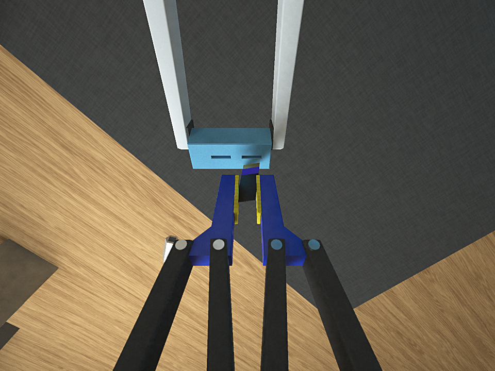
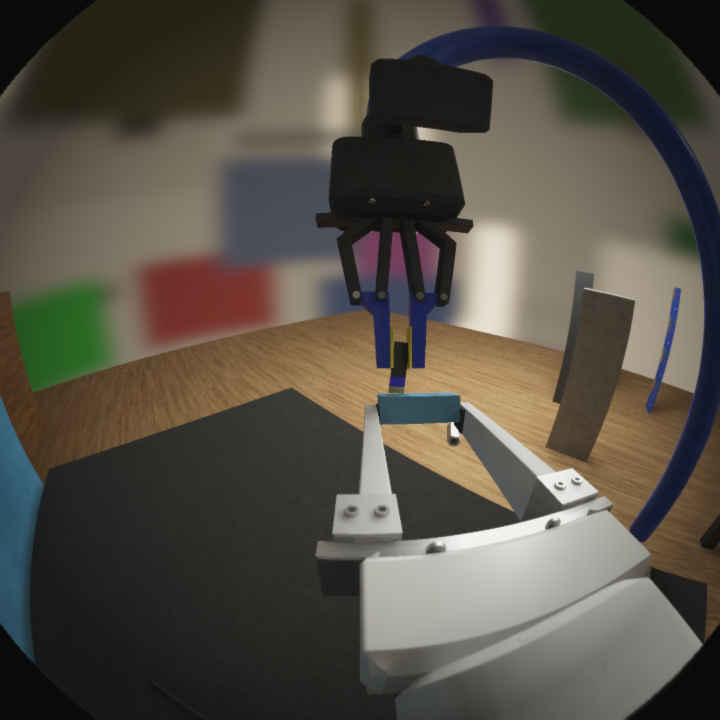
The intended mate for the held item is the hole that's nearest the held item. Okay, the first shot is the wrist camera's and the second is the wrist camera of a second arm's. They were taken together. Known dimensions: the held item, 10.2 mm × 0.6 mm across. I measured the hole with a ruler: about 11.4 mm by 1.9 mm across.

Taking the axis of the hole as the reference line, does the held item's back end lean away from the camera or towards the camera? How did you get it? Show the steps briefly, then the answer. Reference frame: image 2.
If it were straight, the held item would be seen about 85° from end-on
It's seen about 81° from end-on
Its back end leans 85 - 81 = 4° towards the camera, so its leading end points away from the camera
Final answer: Towards

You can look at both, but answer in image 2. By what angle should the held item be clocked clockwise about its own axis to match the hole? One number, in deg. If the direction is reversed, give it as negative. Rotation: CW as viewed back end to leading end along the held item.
16

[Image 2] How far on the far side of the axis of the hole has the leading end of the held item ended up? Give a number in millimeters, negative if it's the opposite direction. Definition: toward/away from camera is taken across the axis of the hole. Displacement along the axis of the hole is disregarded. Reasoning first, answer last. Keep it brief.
Image 2: leading end at [396, 393], hole at [397, 394]
Image 1: leading end at [251, 164], hole at [251, 157]
Let g be the gap along the axis, d the offset away from image 2's camera, and s the offset to the right in image 2
s ≈ -0.6 mm
In image 2 it looks 1.1 mm out along the axis: 1.0 g + 0.09 d = 1.1
In image 1 it looks 4.2 mm out along the axis: 0.65 g + 0.75 d - 0.12 s = 4.2
Solving: g = 0.7 mm, d = 4.9 mm
Final answer: 4.9

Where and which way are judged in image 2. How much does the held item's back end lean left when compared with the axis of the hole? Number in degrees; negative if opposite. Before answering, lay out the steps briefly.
Leading end at [396, 393]
30 mm back along its center line: [401, 344]
If it were straight, that would be at [395, 344]
The difference has a component of 6.0 px right
At about 1.64 px/mm, that's 6.0 / 1.64 = 3.7 mm
Its back end leans asin(3.7 / 30) = 7° that way, so its leading end points left
Final answer: -7
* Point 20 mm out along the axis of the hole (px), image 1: [252, 181]
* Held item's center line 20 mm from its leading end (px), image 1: [248, 186]
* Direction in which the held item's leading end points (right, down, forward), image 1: [0.11, -0.65, 0.75]
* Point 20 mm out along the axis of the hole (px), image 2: [397, 361]
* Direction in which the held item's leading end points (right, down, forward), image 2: [-0.11, 0.99, 0.06]
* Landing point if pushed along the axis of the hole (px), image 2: [396, 394]
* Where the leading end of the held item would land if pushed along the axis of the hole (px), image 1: [251, 163]

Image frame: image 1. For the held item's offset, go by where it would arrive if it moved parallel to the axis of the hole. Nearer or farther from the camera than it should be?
farther

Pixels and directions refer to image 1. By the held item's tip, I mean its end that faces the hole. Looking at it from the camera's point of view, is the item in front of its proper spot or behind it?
behind
